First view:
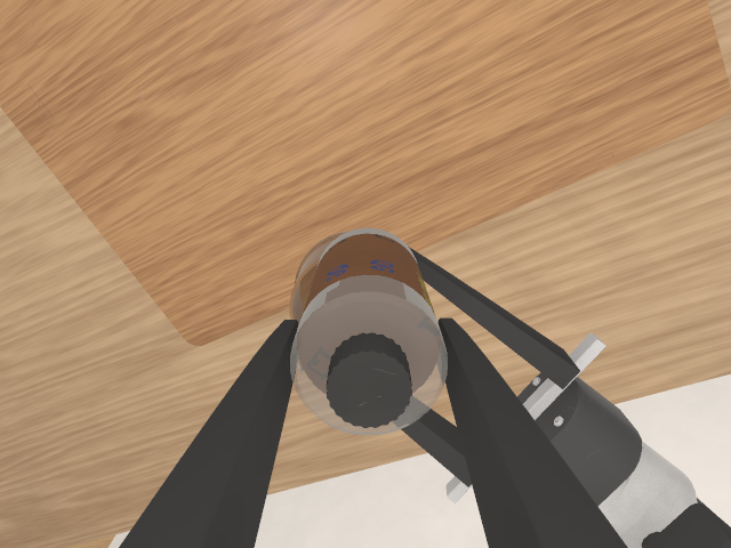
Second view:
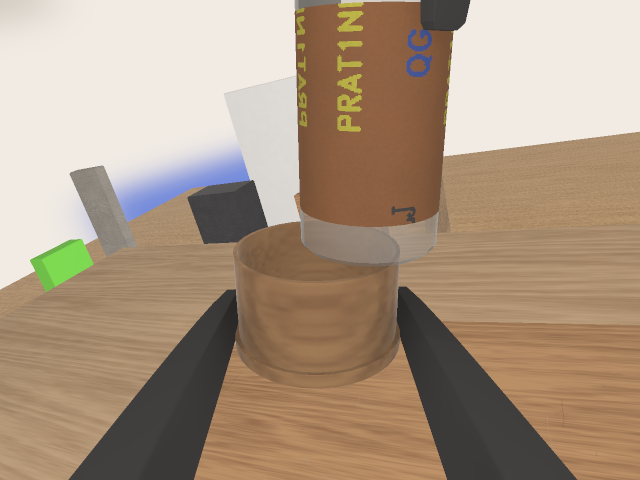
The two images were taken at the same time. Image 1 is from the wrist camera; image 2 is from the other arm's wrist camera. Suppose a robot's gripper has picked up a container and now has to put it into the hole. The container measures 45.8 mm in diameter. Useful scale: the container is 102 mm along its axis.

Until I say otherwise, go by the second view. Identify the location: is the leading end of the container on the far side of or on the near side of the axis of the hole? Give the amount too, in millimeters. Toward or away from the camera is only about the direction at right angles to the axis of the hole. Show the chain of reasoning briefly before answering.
The second view: leading end at (367, 241), hole at (316, 246)
The first view: leading end at (367, 277), hole at (350, 310)
Let g be the gap along the axis, d the offset away from the second view's camera, and s the offset to the right in the second view
s ≈ 17.4 mm
In the second view it looks 1.4 mm out along the axis: 0.93 g + 0.37 d - 0.02 s = 1.4
In the first view it looks 6.6 mm across the axis (right is positive): -0.81 d + 0.59 s = 6.6
Solving: g = 0.1 mm, d = 4.5 mm
Answer: Far side, 4.5 mm
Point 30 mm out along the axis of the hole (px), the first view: (348, 337)
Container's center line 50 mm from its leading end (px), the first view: (368, 318)
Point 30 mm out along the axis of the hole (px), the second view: (315, 158)
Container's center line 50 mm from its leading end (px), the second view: (371, 90)
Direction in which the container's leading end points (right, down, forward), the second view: [0.01, 0.94, 0.35]
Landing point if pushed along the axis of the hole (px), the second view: (367, 242)
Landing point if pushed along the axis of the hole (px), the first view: (367, 277)
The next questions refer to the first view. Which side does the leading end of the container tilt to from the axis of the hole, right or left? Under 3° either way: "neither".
neither
